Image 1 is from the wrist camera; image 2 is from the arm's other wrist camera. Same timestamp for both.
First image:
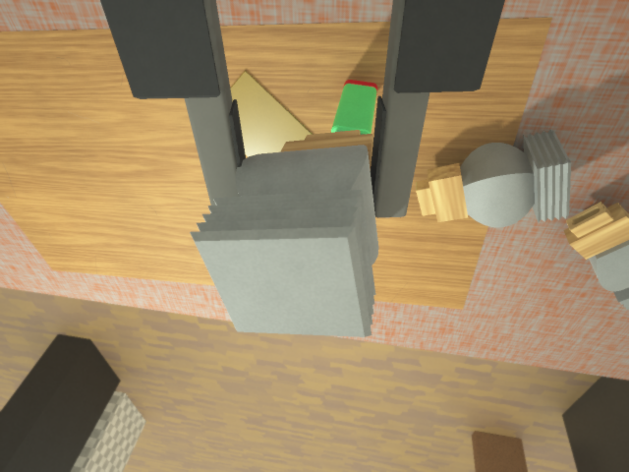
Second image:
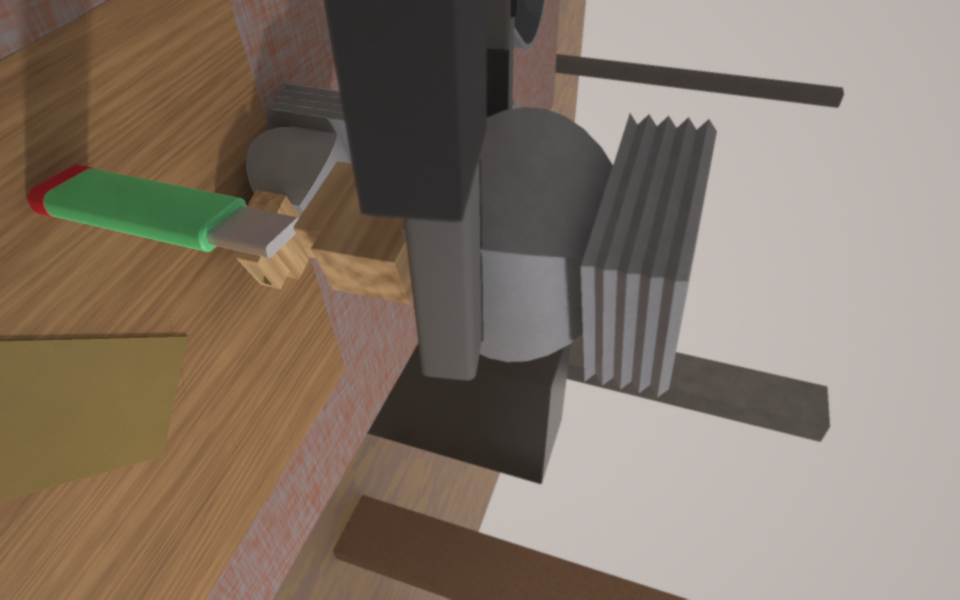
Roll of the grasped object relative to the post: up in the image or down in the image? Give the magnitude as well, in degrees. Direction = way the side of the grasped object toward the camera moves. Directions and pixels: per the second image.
15.4° down
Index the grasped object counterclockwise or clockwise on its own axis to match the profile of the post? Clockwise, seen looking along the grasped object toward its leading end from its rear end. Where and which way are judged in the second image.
Clockwise
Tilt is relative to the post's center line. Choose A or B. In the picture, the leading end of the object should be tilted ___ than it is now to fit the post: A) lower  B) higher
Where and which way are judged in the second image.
B
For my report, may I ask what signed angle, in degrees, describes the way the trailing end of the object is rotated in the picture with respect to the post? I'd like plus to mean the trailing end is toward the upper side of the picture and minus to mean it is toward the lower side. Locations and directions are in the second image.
+2.2°
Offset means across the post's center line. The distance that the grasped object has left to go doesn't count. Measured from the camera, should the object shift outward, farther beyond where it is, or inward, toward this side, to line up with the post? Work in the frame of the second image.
Outward
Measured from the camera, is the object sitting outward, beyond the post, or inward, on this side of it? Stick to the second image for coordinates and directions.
Inward
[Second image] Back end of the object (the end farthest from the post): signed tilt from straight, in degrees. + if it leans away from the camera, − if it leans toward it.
-3.4°
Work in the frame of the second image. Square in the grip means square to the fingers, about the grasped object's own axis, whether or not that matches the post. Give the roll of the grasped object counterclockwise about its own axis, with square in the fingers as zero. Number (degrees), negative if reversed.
10.0
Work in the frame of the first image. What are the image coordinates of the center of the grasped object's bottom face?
(334, 143)
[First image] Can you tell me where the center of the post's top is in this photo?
(346, 154)
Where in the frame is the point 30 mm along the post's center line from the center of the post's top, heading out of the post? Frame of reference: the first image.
(336, 198)
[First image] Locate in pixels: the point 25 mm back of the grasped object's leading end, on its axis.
(322, 178)
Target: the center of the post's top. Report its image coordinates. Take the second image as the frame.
(284, 237)
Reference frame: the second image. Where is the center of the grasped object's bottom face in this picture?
(322, 208)
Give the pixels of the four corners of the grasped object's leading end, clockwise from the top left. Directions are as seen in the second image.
(336, 160), (350, 192), (308, 258), (291, 227)
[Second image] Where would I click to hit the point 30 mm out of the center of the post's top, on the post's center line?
(401, 262)
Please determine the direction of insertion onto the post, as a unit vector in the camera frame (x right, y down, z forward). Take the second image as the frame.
[-0.94, -0.21, 0.25]
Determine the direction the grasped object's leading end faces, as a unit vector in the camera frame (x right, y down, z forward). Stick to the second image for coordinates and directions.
[-0.93, -0.18, 0.31]
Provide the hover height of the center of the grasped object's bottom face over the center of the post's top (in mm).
15.0
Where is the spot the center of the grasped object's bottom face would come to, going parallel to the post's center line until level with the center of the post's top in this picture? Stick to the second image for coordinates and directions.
(261, 196)
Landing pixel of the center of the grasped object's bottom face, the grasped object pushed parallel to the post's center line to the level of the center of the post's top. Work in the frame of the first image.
(339, 124)
